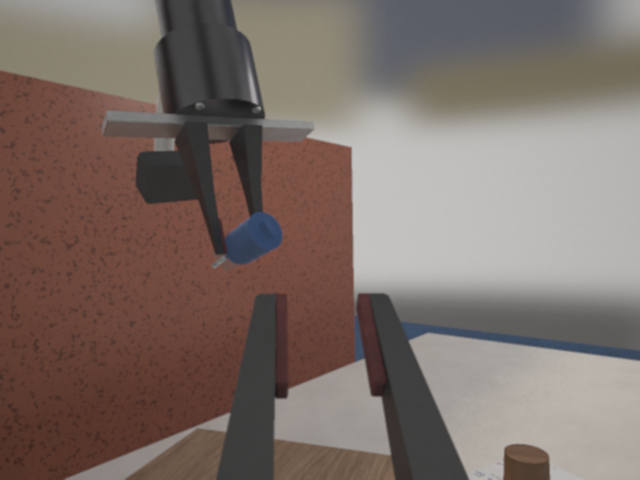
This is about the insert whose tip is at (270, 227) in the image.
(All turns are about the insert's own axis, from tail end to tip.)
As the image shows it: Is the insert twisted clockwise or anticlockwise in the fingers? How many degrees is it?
anticlockwise, 27°
